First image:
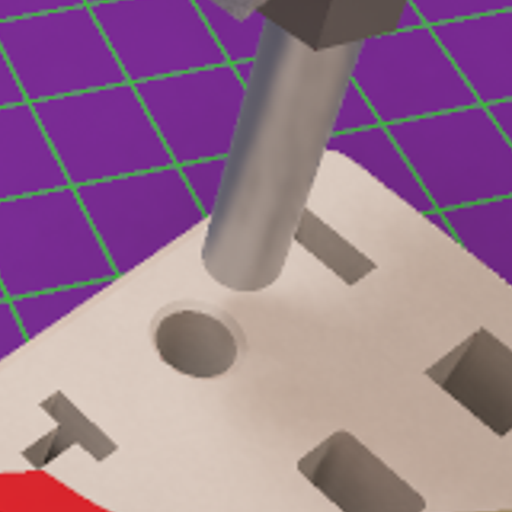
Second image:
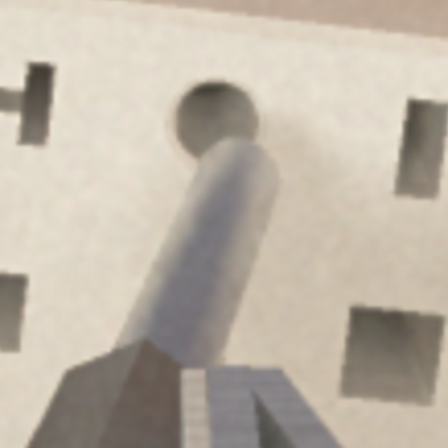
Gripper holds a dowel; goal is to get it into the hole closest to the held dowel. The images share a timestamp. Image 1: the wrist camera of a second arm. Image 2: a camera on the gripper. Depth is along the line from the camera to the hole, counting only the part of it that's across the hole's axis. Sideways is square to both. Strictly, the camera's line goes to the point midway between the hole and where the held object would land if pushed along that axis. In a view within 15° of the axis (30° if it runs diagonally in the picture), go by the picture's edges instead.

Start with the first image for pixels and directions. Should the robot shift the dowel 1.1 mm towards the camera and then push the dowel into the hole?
Not yet. Swing the dowel's rear end 3.8 deg right and 11.5 deg away from the camera, pivoting on its tip. Then make that move, and guide it straight in.
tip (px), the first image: (242, 256)
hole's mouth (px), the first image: (198, 339)
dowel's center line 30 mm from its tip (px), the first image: (299, 76)
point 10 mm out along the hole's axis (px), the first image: (227, 278)
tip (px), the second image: (238, 179)
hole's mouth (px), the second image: (216, 125)
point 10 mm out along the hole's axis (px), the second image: (223, 167)
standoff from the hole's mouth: 12.4 mm
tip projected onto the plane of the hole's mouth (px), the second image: (229, 126)
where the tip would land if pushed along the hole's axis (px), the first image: (205, 333)
